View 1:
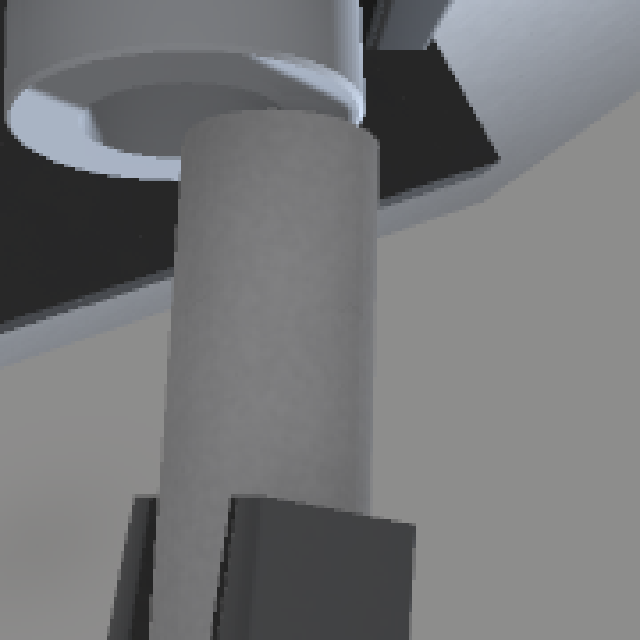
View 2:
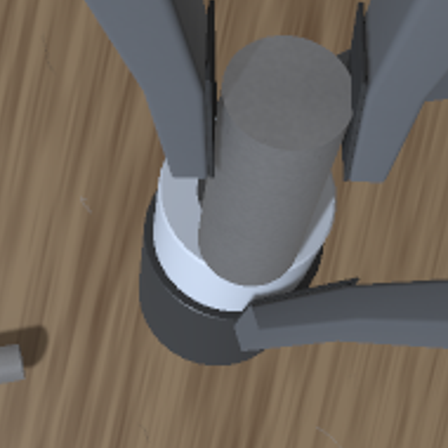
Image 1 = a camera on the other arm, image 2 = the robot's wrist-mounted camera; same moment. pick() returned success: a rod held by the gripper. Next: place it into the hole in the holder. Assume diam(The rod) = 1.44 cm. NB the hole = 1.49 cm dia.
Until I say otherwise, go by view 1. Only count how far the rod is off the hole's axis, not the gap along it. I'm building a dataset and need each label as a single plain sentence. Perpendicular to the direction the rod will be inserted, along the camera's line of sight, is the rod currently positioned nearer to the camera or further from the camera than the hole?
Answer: It is positioned further from the camera.

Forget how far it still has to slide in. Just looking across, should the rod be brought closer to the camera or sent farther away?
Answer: closer

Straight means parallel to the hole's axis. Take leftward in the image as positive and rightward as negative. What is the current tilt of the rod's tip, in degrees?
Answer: -4°

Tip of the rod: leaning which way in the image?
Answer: Right

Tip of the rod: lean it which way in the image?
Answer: Left

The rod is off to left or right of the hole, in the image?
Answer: Right

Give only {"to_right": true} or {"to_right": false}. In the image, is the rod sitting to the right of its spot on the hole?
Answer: {"to_right": true}
